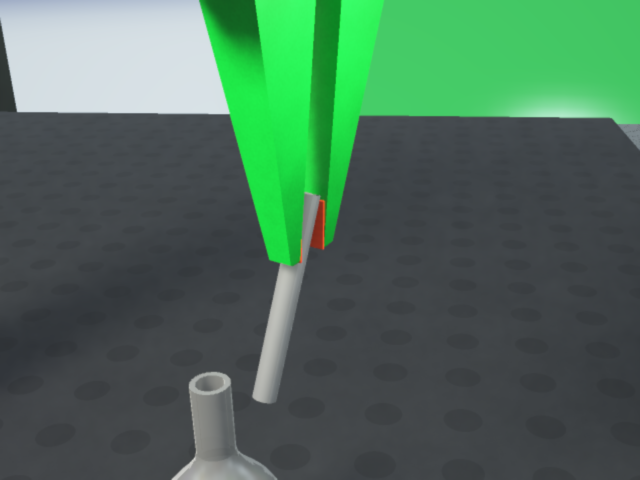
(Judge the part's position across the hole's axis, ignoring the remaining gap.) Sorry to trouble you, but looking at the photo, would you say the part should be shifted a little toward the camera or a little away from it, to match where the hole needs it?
away

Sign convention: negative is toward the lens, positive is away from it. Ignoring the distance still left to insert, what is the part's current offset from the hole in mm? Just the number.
-23.5

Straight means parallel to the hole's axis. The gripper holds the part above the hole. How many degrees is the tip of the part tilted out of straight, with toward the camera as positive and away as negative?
+12°

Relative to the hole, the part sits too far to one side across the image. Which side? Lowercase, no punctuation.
right

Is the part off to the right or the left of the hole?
It's off to the right.

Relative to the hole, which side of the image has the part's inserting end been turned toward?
Left
